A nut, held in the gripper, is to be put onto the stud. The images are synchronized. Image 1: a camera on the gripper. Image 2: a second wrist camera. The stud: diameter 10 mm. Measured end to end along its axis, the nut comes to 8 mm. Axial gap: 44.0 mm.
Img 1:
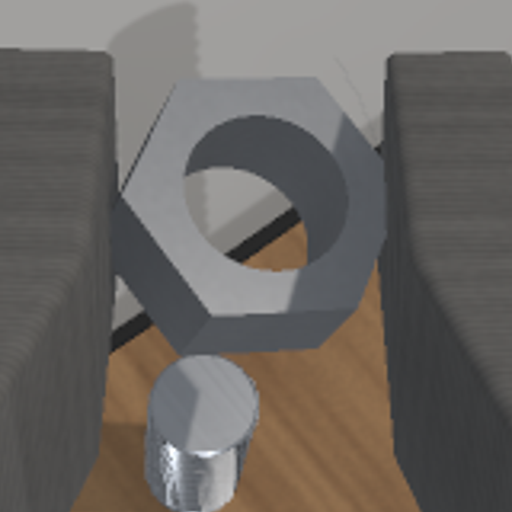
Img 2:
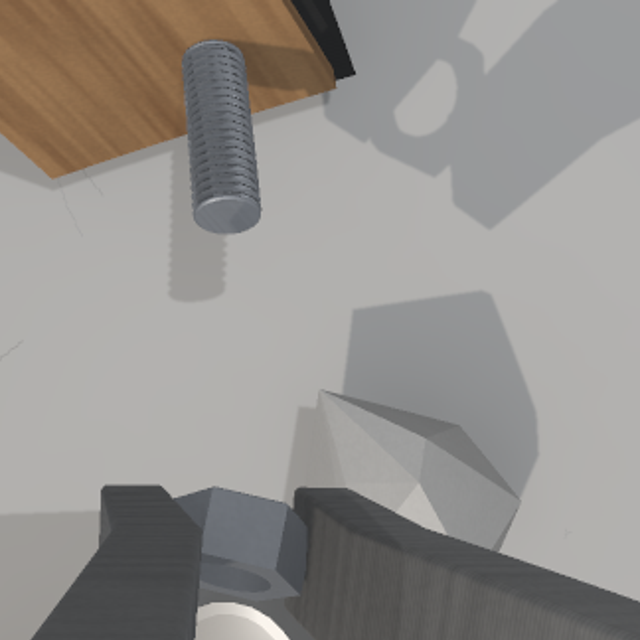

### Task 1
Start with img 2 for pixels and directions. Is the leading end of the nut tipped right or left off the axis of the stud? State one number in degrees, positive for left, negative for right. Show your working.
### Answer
Leading end at (242, 514)
10 mm back along its center line: (226, 589)
If it were straight, that would be at (244, 591)
The difference has a component of 17.4 px left
At about 8.03 px/mm, that's 17.4 / 8.03 = 2.2 mm
Its tail end leans asin(2.2 / 10) = 13° that way, so its leading end points right
=> -13

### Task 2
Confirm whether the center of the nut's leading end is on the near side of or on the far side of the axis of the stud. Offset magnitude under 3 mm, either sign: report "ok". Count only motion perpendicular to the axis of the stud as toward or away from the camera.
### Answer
ok

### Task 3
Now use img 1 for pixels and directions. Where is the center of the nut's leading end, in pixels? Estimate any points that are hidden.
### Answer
(230, 240)

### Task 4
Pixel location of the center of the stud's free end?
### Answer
(204, 403)

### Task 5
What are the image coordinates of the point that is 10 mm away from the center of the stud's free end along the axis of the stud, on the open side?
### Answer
(208, 374)

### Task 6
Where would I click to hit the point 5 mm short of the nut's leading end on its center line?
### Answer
(251, 212)

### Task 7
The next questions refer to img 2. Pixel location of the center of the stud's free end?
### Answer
(227, 217)

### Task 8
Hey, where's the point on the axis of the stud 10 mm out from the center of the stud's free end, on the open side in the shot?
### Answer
(232, 277)

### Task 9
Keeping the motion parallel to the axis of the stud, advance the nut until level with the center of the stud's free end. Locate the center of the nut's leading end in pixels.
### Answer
(227, 218)

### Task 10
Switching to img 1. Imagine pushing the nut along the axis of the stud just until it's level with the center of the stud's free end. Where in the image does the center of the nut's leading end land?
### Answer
(204, 400)
